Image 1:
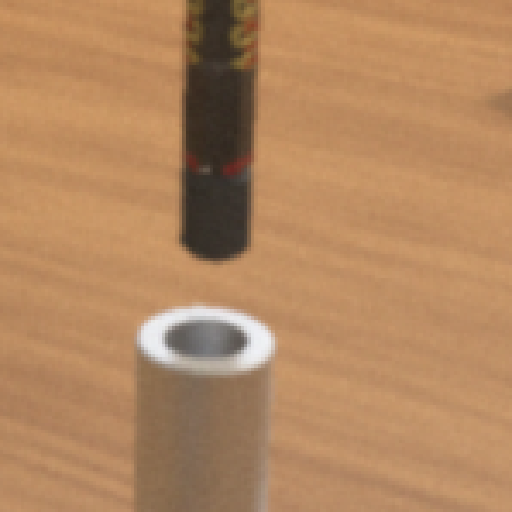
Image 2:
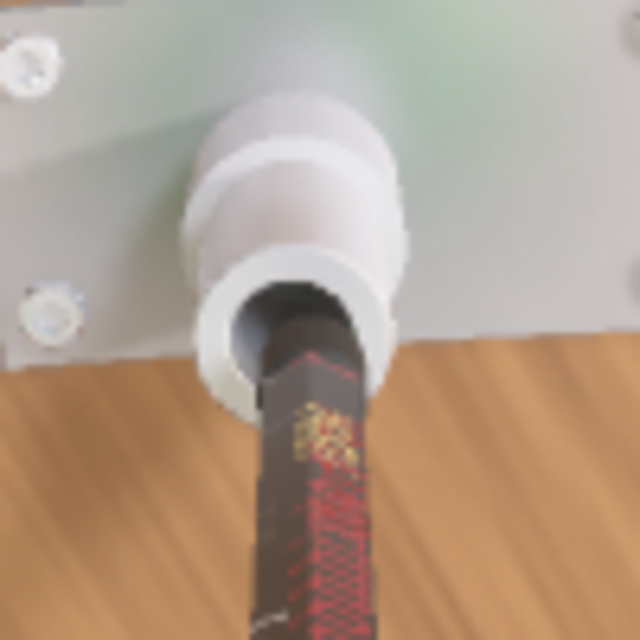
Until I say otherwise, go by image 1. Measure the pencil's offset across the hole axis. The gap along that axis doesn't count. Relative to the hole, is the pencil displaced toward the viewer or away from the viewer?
Away from the viewer
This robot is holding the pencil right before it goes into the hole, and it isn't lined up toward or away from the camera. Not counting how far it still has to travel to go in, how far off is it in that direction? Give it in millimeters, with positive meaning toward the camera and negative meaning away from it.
-1.7 mm
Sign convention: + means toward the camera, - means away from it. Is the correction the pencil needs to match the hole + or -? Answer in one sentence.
The correction is +.
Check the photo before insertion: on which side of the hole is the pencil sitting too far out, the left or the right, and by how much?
The right, 0.7 mm
